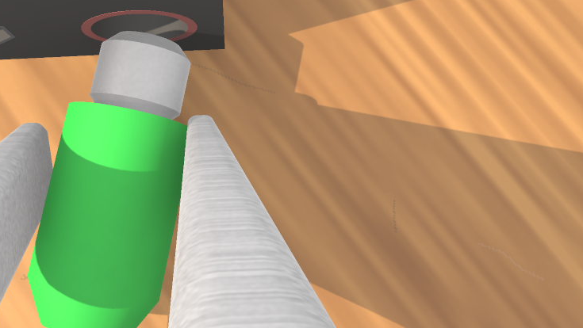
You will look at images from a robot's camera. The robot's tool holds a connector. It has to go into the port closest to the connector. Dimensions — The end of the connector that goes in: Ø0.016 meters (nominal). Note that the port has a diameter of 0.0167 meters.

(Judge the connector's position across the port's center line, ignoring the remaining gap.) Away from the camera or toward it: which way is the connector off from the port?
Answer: away

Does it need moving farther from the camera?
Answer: No.

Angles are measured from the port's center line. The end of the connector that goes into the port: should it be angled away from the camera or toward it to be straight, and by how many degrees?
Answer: Away from the camera, 2°

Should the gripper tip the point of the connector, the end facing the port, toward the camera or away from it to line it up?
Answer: Away from it

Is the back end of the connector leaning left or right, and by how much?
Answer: Left, 14°

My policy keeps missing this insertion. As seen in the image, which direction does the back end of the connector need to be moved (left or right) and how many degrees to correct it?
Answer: Right, 14 degrees
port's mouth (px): (139, 28)
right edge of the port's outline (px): (187, 28)
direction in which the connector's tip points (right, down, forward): [0.20, -0.97, 0.17]
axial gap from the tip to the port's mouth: 1 mm
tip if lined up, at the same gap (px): (139, 37)
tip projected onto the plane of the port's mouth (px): (149, 33)
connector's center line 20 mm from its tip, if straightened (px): (151, 154)
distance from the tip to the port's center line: 3 mm
